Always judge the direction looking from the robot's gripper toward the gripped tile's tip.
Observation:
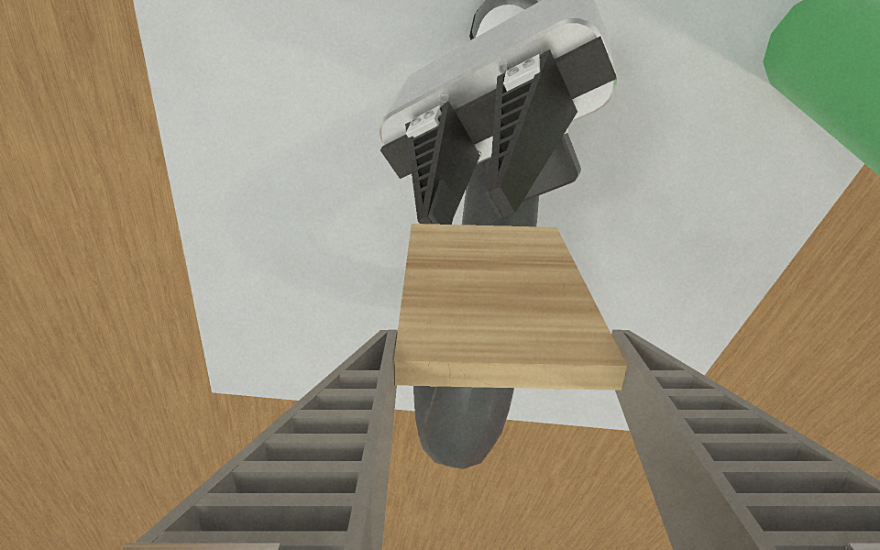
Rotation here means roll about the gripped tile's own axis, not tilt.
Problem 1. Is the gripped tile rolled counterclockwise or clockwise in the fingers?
Clockwise
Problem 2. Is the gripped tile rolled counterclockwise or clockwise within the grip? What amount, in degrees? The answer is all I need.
Clockwise, 2°
